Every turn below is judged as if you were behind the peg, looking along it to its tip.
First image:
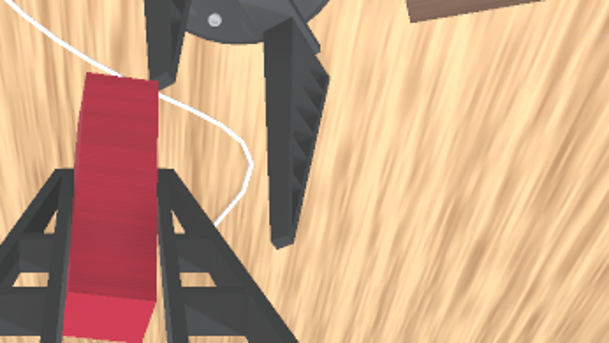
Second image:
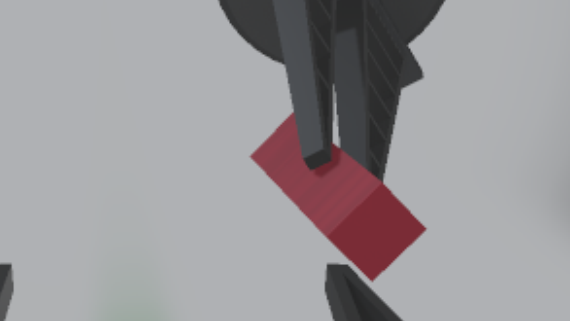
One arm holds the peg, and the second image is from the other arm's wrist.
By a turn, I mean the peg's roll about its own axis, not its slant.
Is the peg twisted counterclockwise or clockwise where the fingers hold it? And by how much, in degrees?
8 deg clockwise
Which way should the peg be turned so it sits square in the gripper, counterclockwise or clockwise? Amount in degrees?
8 deg counterclockwise
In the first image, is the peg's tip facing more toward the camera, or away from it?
away
